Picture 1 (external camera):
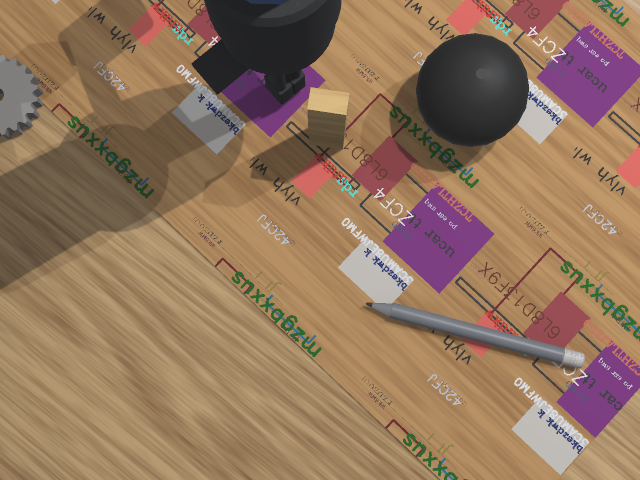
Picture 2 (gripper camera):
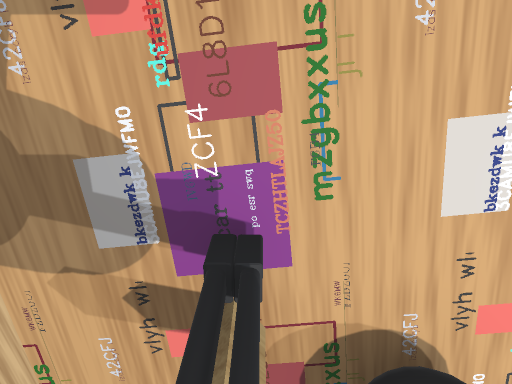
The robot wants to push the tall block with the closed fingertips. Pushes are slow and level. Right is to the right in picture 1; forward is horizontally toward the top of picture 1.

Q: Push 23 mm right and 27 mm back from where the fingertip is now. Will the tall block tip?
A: No
